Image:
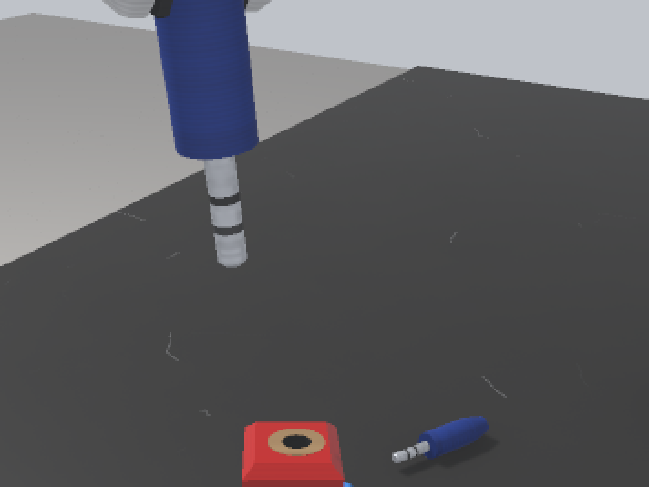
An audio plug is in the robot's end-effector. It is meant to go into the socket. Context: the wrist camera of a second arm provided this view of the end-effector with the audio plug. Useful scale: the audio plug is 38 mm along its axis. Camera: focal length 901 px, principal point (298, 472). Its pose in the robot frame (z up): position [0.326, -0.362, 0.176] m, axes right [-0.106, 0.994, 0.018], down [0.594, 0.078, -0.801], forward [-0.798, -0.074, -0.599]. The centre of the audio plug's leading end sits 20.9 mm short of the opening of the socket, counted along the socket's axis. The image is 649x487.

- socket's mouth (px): (296, 441)
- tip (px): (233, 262)
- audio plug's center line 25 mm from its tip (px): (202, 36)
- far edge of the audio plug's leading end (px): (233, 258)
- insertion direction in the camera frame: [-0.01, 0.87, 0.50]
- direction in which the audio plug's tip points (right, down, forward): [0.08, 0.78, 0.62]
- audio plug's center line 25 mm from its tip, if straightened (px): (226, 30)
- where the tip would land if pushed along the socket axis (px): (237, 419)

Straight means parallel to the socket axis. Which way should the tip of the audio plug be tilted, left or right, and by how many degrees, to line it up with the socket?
Left, 5.4 degrees

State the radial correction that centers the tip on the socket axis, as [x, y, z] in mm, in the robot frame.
[5.1, 8.3, 0.8]

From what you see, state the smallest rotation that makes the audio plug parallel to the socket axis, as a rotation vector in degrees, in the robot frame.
[-4, -9, -1]

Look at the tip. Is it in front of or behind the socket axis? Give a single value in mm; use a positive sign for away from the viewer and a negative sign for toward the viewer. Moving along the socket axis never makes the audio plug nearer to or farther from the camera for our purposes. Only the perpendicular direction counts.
6

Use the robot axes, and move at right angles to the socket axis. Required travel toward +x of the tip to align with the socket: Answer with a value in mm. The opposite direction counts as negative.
5

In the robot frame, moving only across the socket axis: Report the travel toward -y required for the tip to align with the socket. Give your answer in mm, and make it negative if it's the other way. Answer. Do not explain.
-8

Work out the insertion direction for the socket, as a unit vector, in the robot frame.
[0.12, 0.02, -0.99]

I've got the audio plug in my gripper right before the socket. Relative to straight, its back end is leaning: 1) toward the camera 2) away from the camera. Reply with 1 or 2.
1

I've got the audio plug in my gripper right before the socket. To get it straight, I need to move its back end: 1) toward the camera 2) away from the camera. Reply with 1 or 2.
2
